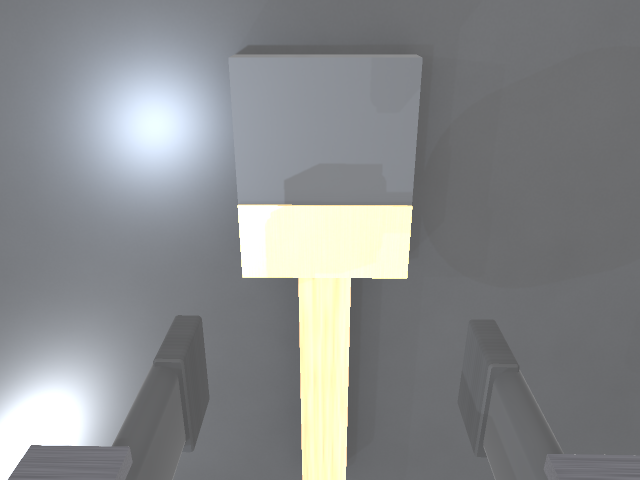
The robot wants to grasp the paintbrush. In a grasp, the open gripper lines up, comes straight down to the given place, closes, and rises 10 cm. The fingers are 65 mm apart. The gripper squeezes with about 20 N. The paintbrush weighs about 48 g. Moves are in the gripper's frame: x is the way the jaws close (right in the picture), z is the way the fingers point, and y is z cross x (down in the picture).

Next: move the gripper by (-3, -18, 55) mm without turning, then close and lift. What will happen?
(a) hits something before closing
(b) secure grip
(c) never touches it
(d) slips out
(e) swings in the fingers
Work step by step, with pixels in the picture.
Open fingertips: (229, 215) and (422, 218)
Their height above the table: 7 mm
Way in: clear.
The fingers overlap it by 6 mm from their tips.
Width at the pads: 55 mm
Once gripped, the pads press on it head-on.
Weight: about 48 g
Center of mass: (324, 256), 17 mm horizontally from the middle of where it's gripped
The pads can hold that.
Answer: b

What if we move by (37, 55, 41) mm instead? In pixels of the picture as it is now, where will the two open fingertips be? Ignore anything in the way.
(342, 417) and (520, 420)
